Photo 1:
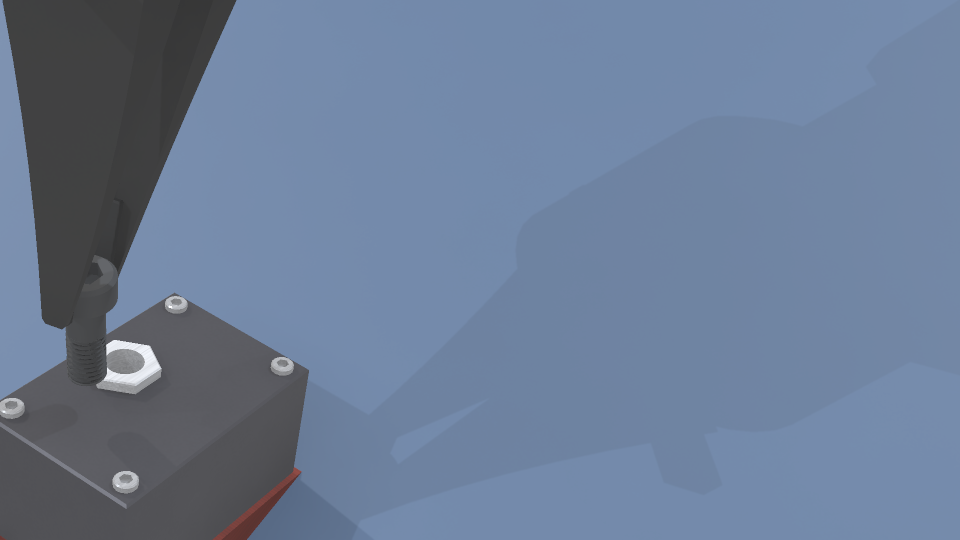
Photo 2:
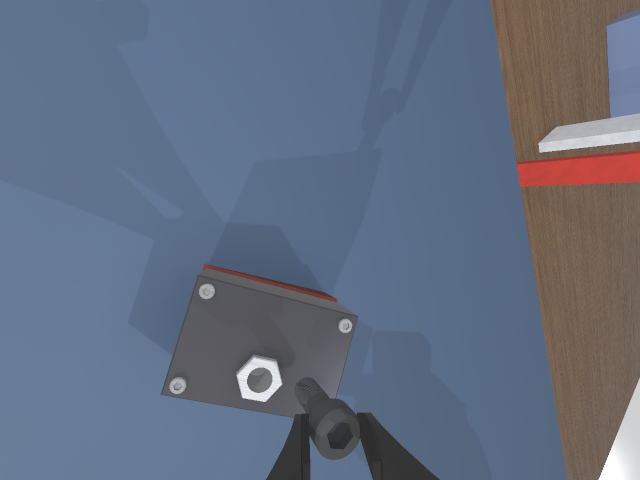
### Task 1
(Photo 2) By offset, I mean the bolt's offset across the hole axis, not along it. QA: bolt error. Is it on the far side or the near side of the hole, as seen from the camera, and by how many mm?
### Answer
Far side, 7 mm
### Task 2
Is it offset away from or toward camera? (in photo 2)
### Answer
Away
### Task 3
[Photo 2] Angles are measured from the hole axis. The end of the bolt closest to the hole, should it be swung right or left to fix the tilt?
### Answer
It should be swung right.
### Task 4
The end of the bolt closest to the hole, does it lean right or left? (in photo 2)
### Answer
It leans left.
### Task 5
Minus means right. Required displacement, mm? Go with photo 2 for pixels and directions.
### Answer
16 mm
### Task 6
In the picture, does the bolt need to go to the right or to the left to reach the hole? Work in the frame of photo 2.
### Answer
It needs to go to the left.
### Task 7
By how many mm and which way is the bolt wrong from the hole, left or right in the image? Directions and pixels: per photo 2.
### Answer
16 mm right
